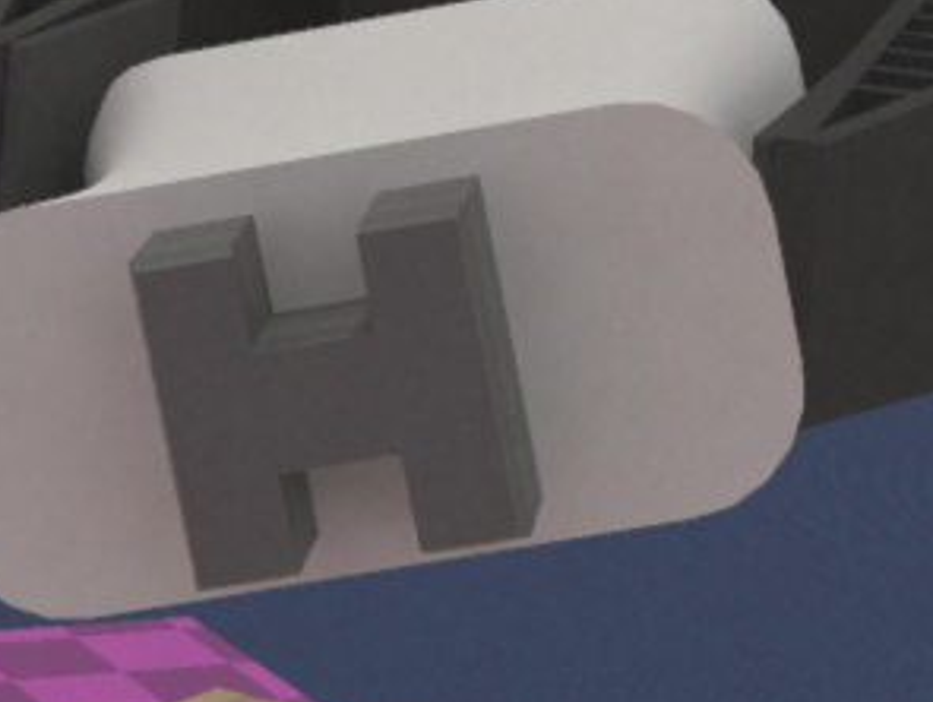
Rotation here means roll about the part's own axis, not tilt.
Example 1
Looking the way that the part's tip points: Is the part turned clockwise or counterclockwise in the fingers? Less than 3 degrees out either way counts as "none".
Clockwise
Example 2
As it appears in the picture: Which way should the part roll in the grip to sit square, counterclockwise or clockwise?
Clockwise
